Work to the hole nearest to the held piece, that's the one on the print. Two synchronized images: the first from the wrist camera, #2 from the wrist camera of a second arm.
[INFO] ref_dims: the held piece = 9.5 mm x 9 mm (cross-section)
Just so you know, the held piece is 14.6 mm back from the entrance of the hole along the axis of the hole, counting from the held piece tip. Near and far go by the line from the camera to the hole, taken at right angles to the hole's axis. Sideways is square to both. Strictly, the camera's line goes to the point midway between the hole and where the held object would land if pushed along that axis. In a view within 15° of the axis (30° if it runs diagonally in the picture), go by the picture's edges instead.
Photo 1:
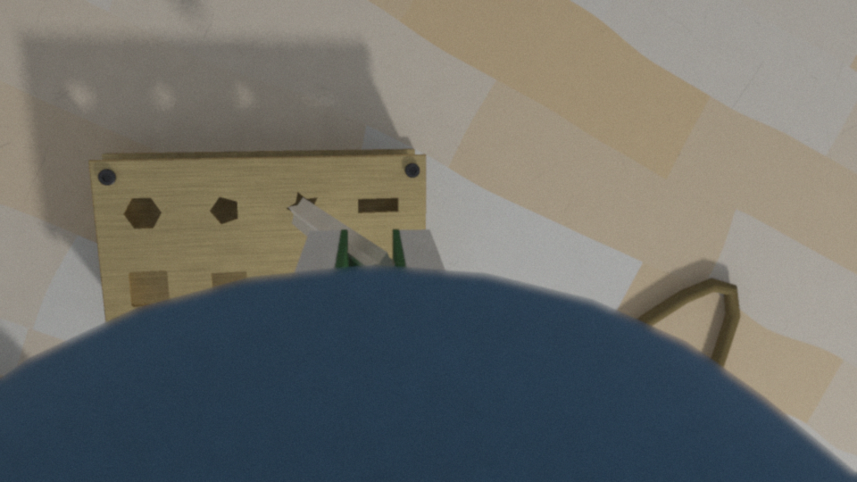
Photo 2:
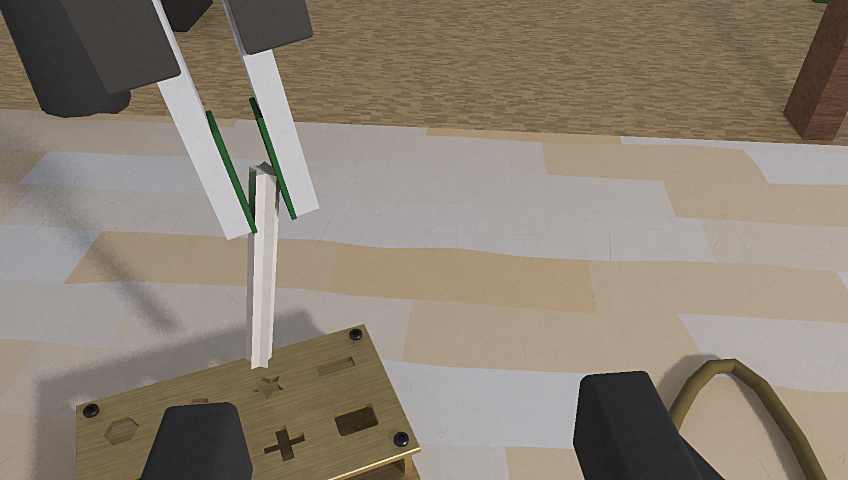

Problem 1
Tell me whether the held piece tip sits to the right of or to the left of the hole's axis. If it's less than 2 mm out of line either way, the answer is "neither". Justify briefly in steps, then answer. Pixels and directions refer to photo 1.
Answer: Tip at [301, 212], hole at [303, 207]
Gap along the axis ≈ 14.6 mm
Pushed straight in, it lands at [299, 204]
Its miss has a component of 4.0 px left
Scale that way ≈ 2.84 px/mm
Offset = 4.0 / 2.84 = 1.4 mm
=> neither

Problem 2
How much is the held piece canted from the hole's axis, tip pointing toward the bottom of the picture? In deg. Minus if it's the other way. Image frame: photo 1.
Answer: 1

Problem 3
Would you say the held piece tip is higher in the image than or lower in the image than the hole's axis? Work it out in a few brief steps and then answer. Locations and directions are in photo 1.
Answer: Tip at [301, 212], hole at [303, 207]
Gap along the axis ≈ 14.6 mm
Pushed straight in, it lands at [299, 204]
Its miss has a component of 3.5 px toward the top of the picture
Scale that way ≈ 2.76 px/mm
Offset = 3.5 / 2.76 = 1.3 mm
=> Higher

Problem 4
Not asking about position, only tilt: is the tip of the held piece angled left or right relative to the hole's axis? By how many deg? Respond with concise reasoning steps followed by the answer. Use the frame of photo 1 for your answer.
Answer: Tip at [301, 212]
50 mm back along its center line: [343, 243]
If it were straight, that would be at [311, 247]
The difference has a component of 32.5 px right
At about 3.74 px/mm, that's 32.5 / 3.74 = 8.7 mm
Its tail end leans asin(8.7 / 50) = 10° that way, so its tip points left
=> Left, 10°

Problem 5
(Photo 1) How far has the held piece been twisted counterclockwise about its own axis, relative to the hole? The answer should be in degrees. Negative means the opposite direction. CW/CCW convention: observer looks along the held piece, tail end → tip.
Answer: -26

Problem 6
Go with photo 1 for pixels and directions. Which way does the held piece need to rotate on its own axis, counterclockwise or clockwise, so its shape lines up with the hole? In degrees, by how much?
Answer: Counterclockwise, 26°

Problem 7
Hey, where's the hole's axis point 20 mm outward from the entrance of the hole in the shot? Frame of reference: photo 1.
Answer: [307, 218]

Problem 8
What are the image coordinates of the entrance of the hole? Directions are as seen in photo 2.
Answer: [268, 386]

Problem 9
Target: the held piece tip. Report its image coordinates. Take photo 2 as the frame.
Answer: [258, 360]

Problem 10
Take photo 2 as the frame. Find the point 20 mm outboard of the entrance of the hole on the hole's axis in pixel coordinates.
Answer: [261, 352]

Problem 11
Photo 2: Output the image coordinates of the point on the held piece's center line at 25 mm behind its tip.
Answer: [260, 311]

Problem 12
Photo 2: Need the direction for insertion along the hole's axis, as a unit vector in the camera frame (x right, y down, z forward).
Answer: [-0.01, 0.77, 0.64]

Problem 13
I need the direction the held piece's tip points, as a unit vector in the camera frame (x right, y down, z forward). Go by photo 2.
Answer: [-0.17, 0.80, 0.57]

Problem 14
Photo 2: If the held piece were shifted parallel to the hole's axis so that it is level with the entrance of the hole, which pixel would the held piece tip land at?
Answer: [264, 385]

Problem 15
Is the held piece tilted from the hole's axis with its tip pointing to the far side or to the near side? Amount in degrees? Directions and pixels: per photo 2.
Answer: Near side, 1°
